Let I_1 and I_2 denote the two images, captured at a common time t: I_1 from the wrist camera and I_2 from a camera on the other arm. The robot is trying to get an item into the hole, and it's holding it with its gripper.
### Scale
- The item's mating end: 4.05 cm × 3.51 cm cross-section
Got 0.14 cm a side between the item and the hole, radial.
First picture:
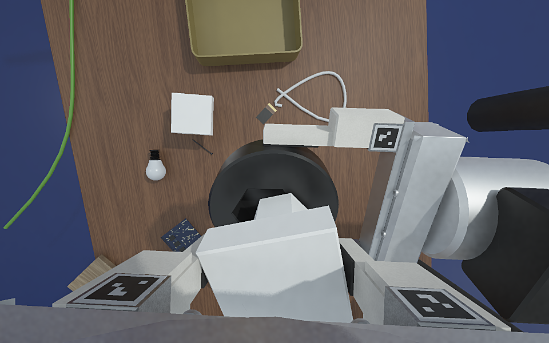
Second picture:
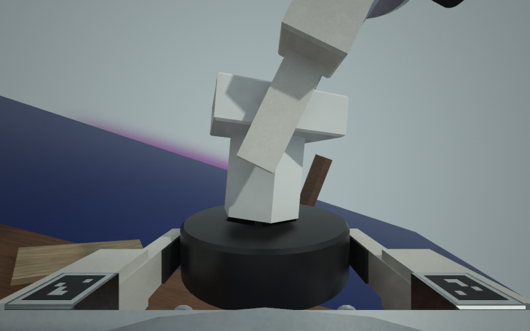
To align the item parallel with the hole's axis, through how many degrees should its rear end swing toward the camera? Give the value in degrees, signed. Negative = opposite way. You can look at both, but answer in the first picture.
-4.9
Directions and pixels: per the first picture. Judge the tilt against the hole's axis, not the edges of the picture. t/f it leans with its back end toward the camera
true
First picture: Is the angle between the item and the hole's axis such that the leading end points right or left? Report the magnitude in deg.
Right, 2.3 degrees
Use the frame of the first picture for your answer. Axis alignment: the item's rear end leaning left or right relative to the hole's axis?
Left
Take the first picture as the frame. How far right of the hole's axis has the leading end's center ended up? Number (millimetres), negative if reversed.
11.1
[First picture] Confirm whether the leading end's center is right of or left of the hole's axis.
Right
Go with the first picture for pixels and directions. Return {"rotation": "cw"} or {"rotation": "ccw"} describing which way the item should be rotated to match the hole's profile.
{"rotation": "cw"}
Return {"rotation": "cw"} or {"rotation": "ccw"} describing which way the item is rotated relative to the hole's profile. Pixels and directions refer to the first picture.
{"rotation": "ccw"}
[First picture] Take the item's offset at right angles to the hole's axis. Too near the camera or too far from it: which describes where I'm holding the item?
Too far from it.
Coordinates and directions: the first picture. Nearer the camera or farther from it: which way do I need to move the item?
Nearer the camera.
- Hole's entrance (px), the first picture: (265, 214)
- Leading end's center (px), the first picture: (281, 219)
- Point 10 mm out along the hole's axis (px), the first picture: (264, 223)
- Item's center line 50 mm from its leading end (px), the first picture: (280, 279)
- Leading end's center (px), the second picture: (259, 212)
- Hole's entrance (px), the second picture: (261, 214)
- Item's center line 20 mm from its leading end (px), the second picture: (262, 175)
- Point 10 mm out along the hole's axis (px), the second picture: (261, 197)
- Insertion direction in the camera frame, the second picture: [0.00, 1.00, 0.04]
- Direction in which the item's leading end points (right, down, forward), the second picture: [-0.09, 1.00, 0.00]
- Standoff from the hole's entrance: 4.0 mm
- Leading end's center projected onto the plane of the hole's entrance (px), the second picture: (259, 220)
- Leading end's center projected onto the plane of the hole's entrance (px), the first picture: (281, 215)
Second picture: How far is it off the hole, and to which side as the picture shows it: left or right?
1.0 mm to the left
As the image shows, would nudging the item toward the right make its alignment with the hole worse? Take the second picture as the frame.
No
